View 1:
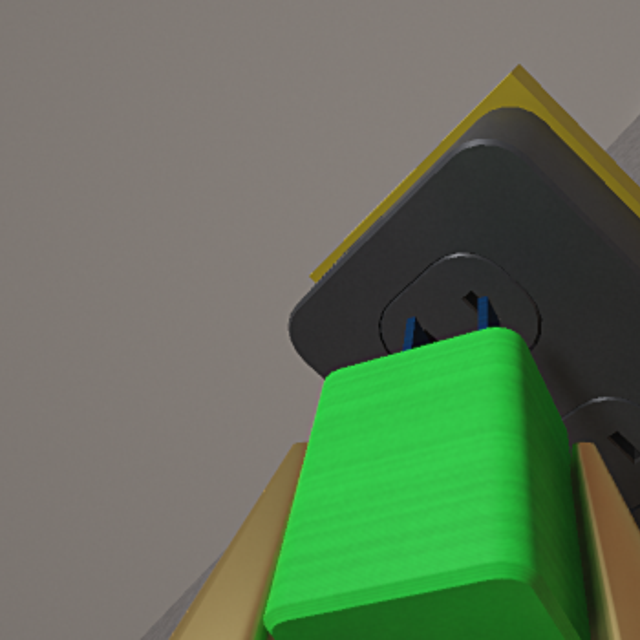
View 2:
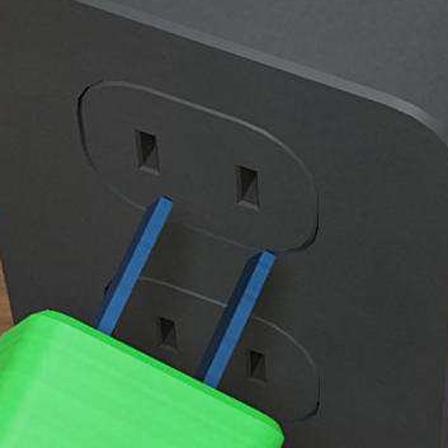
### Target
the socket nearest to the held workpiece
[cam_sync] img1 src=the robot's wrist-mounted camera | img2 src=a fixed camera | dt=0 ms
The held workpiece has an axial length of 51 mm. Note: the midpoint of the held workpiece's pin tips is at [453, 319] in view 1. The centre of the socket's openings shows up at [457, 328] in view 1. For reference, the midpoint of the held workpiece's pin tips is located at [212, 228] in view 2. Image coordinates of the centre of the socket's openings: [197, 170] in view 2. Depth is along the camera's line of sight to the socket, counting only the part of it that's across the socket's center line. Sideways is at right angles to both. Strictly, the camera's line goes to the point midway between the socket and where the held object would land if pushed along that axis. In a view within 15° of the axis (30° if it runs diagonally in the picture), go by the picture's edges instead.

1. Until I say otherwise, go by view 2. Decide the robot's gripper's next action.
Tilt the held workpiece's tail end 5° left and 16° toward the camera, pivoting on its tip. Roll it 27° counterclockwise, as seen from its tail end. Shift the held workpiece 5 mm left and 6 mm away from the camera. Then guide it straight in.

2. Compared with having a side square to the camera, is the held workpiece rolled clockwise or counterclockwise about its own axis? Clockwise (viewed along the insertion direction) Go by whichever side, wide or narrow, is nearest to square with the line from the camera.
clockwise

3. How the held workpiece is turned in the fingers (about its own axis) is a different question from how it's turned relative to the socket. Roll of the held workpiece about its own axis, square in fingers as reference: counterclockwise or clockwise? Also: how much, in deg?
counterclockwise, 21°
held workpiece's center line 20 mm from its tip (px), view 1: [448, 416]
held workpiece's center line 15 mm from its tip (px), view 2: [155, 350]
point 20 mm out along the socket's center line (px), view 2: [116, 303]
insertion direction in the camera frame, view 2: [0.38, -0.70, 0.60]
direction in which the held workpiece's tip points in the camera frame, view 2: [0.38, -0.85, 0.36]
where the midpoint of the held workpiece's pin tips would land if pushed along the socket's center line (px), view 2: [248, 166]
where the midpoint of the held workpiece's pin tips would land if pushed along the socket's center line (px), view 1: [466, 292]
